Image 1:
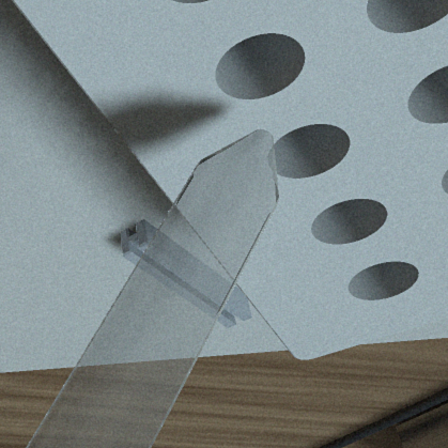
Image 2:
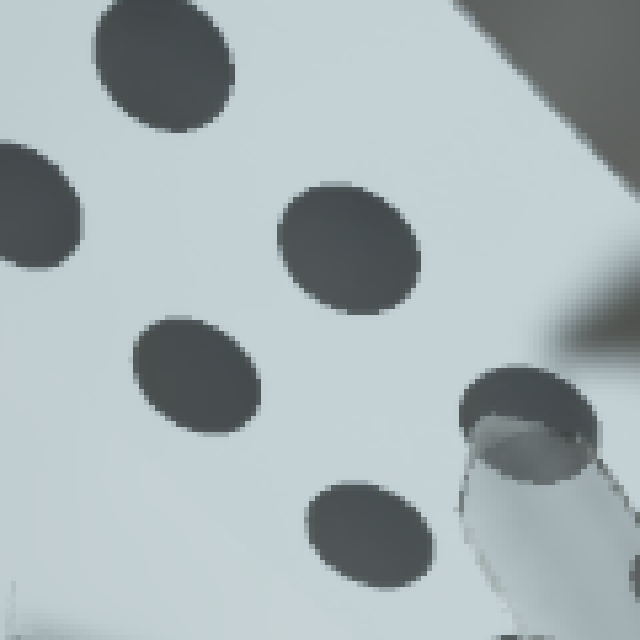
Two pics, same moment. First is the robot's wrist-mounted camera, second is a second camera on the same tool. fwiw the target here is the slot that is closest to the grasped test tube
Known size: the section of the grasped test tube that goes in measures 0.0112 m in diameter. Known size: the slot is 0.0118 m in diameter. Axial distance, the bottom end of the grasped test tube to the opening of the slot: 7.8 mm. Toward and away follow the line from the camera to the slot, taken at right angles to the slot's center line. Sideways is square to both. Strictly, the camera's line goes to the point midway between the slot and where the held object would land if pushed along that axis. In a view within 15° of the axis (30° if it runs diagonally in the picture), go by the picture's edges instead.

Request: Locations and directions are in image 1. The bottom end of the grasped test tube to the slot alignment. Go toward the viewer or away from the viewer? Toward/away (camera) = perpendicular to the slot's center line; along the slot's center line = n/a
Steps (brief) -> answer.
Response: Image 1: tip at (263, 137), slot at (259, 67)
Image 2: tip at (490, 431), slot at (529, 426)
Let g be the gap along the axis, d the offset away from image 1's camera, and s the offset to the right in image 1
s ≈ -2.4 mm
In image 1 it looks 9.0 mm out along the axis: 0.7 g + 0.71 d + 0.01 s = 9.0
In image 2 it looks 1.4 mm out along the axis: 0.64 g - 0.45 d + 0.62 s = 1.4
Solving: g = 7.9 mm, d = 4.9 mm
Answer: Toward

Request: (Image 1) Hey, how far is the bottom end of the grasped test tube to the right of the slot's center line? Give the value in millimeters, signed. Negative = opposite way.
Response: -2.4

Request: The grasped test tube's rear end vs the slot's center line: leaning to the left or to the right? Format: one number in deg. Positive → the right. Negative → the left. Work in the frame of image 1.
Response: -30
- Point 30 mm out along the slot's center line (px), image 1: (319, 241)
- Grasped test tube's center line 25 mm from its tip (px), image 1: (189, 268)
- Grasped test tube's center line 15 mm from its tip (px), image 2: (555, 535)
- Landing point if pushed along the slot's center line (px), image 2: (515, 369)
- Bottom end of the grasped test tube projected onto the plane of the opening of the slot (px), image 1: (250, 97)

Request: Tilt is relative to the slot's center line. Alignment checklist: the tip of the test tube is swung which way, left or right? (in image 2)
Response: left
